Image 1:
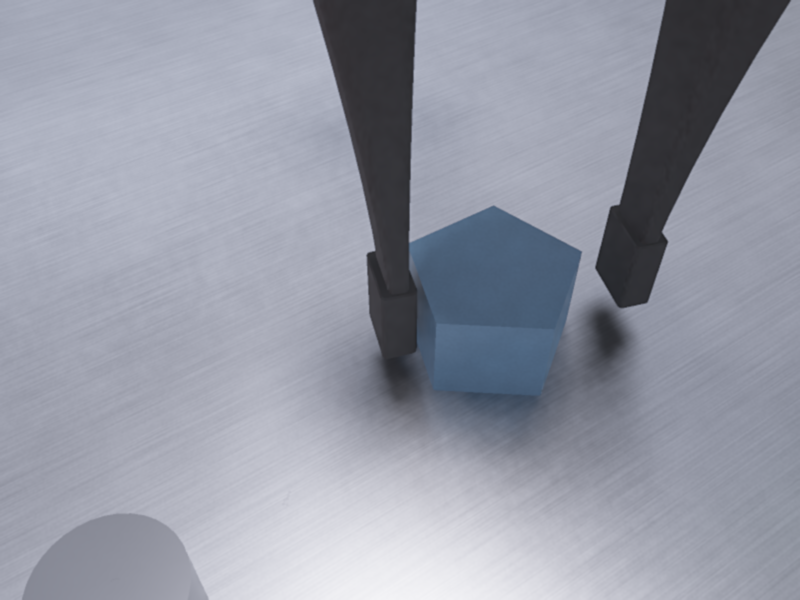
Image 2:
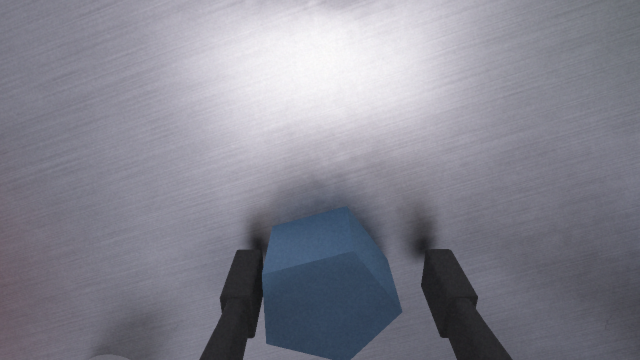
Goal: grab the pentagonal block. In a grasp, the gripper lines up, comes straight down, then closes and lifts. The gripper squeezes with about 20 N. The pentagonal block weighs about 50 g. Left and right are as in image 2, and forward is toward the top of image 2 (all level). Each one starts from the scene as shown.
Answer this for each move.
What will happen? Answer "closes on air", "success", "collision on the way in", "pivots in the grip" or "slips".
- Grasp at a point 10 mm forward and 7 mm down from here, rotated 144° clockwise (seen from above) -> collision on the way in
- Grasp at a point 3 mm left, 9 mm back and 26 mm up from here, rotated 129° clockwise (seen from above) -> closes on air
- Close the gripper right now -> success
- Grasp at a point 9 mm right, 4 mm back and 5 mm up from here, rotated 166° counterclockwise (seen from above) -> collision on the way in
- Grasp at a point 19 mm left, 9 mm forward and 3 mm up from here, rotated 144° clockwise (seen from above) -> success
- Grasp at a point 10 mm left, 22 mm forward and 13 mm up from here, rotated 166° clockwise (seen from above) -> success
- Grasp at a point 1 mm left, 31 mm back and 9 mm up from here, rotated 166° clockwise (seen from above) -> slips
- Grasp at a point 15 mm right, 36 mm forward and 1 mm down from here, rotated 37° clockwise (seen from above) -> closes on air
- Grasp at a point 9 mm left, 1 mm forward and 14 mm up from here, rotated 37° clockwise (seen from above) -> success
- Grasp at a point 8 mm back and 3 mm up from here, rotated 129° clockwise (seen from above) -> success
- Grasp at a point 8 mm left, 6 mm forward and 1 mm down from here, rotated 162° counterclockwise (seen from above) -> success
